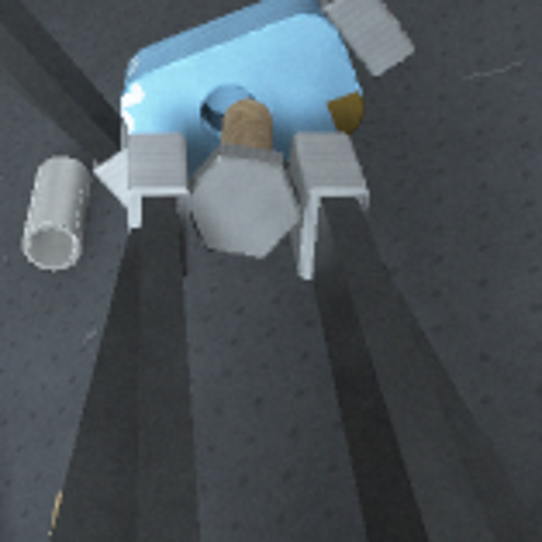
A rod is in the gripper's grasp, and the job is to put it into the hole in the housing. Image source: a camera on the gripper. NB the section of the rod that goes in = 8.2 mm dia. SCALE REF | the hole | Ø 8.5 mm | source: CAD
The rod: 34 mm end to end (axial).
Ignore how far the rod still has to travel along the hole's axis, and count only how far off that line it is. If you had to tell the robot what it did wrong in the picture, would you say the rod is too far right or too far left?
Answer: I'd say it's too far right.
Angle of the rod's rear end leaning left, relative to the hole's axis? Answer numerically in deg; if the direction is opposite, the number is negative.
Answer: +4.9
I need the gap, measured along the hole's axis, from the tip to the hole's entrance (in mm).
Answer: 2
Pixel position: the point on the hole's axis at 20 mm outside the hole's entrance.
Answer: [235, 157]
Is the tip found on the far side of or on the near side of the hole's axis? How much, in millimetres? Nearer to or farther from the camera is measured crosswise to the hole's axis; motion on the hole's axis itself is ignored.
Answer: 2 mm to the far side
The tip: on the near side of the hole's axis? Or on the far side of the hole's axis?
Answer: Far side
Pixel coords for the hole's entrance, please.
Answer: [229, 110]
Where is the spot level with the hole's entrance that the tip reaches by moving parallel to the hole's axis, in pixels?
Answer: [247, 118]
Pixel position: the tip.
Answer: [247, 122]
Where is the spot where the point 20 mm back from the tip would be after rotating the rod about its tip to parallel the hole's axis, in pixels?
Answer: [256, 170]
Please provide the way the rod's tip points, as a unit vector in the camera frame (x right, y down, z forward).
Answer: [0.17, -0.37, 0.91]
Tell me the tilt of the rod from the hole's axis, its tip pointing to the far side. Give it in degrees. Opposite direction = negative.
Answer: +1.3
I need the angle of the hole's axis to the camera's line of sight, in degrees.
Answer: 20.8
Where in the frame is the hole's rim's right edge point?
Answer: [254, 106]
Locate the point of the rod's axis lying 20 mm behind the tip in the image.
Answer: [244, 169]
